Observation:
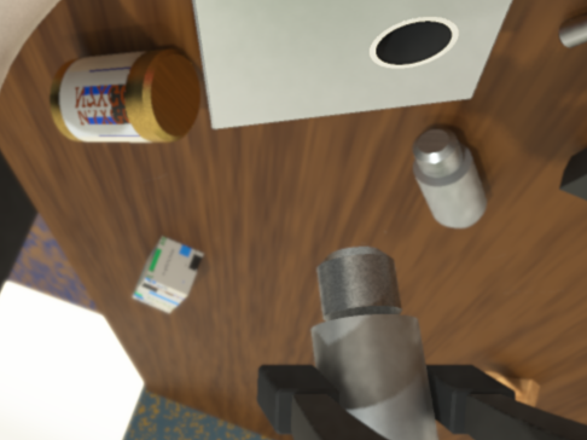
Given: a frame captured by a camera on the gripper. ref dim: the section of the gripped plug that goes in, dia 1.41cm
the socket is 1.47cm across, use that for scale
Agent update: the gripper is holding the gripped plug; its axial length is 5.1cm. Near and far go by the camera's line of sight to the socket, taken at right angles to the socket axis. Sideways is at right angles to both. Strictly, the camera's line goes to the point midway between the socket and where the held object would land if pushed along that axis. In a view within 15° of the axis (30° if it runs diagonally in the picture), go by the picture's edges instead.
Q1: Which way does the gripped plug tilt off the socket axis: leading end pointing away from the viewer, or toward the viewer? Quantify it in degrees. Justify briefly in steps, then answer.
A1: Leading end at (353, 254)
30 mm back along its center line: (376, 412)
If it were straight, that would be at (376, 411)
The difference has a component of 2.1 px away from the viewer
At about 1.02 px/mm, that's 2.1 / 1.02 = 2.1 mm
Its tail end leans asin(2.1 / 30) = 4° that way, so its leading end points toward the viewer
=> 4 degrees toward

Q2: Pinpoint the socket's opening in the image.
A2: (413, 43)

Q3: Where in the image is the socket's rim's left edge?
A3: (375, 52)

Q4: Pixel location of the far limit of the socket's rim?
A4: (414, 63)

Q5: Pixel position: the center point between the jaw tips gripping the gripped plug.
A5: (365, 384)

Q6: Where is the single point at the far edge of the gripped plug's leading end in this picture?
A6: (356, 261)

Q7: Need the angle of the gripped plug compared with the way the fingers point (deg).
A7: 63

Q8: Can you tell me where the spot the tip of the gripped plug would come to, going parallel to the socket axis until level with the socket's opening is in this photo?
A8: (325, 66)

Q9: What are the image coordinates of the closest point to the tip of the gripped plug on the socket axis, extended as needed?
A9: (452, 238)
